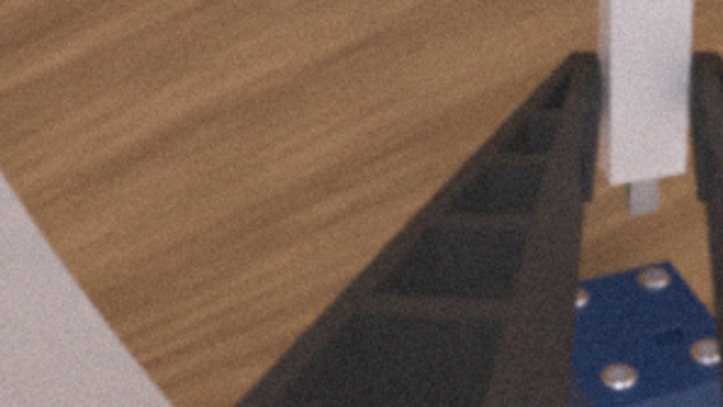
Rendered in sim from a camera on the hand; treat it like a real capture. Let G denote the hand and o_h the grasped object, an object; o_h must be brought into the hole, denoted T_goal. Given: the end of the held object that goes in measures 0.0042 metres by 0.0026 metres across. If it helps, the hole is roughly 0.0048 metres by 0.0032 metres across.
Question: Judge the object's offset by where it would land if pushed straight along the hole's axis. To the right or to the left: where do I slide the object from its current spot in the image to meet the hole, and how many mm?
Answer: To the right, 4.5 mm

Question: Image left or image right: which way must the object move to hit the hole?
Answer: Image right

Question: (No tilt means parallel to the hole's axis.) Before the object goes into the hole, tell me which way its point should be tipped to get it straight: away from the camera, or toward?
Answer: Toward

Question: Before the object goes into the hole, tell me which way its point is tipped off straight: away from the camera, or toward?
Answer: Away

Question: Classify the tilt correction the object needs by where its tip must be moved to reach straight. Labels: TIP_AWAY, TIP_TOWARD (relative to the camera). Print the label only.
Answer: TIP_TOWARD
